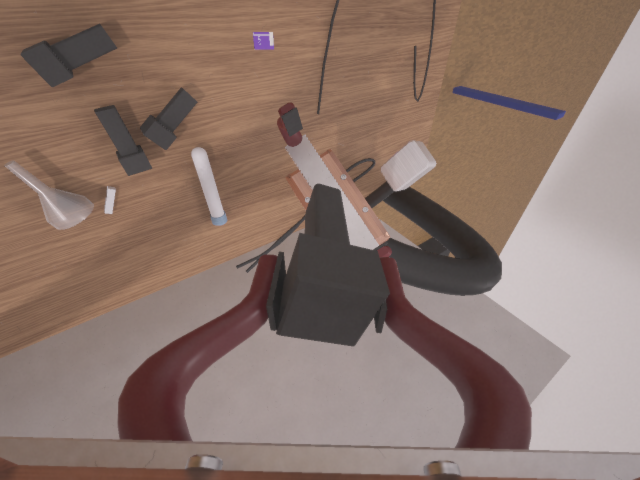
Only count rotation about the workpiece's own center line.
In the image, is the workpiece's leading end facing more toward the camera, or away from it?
away
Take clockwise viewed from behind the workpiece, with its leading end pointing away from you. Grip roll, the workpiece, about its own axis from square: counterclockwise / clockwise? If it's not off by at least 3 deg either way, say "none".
clockwise
